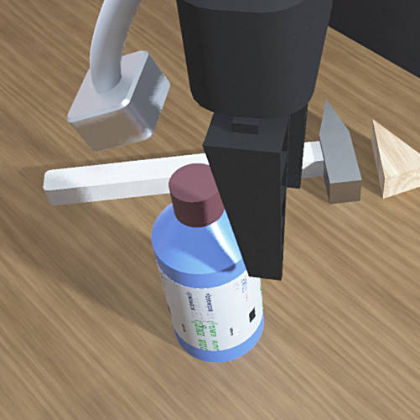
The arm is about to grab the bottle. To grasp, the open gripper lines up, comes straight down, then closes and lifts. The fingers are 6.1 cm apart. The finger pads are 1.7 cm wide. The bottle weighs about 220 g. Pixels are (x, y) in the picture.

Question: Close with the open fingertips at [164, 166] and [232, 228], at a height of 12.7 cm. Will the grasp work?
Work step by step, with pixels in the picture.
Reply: Way in: clear.
The fingers overlap it by 1.2 cm from their tips.
Width at the pads: 2.7 cm
Once gripped, the pads press on it head-on.
Weight: about 220 g
Center of mass: [210, 272], 0.0 cm horizontally from the middle of where it's gripped
The pads can hold that.
Answer: Yes.
